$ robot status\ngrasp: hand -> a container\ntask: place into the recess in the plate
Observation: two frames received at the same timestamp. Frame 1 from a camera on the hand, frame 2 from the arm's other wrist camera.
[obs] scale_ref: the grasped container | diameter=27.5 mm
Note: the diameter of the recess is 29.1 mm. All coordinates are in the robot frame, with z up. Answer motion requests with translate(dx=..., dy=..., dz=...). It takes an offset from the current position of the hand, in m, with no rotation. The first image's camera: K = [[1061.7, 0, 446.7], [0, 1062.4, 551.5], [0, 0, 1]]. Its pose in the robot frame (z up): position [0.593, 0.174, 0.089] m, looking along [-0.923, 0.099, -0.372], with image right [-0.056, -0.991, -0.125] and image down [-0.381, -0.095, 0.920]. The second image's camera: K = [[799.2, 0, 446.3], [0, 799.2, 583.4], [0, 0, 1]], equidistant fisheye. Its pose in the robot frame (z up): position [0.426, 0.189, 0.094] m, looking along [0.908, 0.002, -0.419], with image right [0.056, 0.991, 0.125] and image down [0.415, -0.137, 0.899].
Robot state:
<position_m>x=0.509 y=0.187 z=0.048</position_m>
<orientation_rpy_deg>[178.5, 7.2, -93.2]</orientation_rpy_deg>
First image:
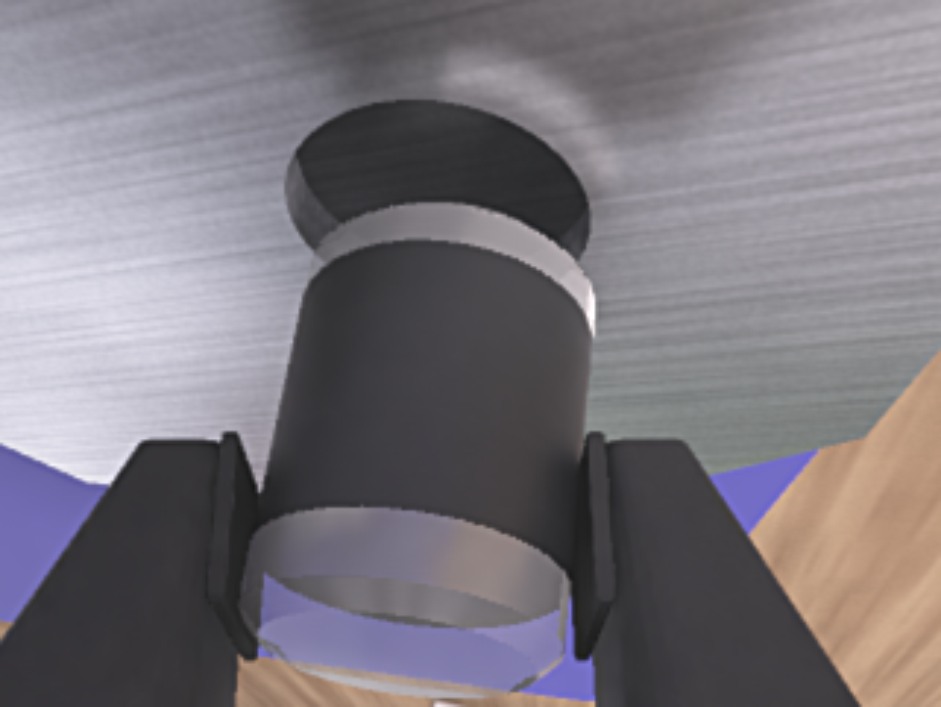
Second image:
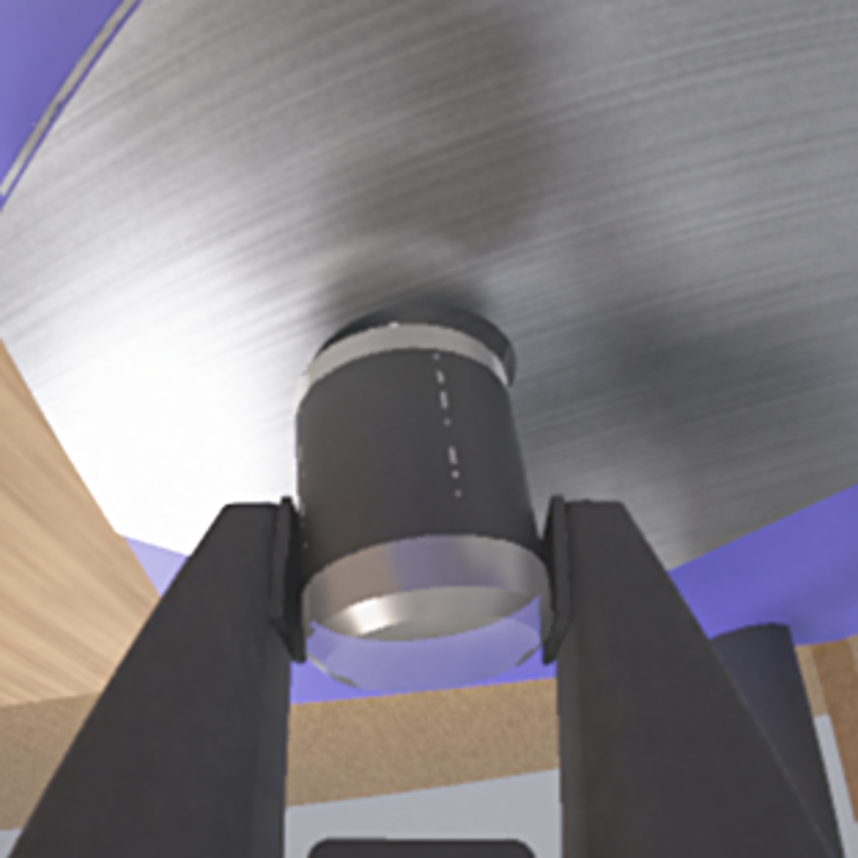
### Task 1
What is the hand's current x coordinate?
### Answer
0.509 m
